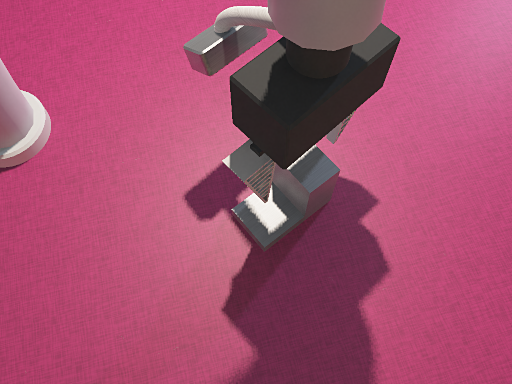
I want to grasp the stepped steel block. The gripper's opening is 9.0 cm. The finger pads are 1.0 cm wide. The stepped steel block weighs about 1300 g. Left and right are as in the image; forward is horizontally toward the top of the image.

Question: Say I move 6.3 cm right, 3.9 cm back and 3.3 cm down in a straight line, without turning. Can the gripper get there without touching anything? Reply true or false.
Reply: true
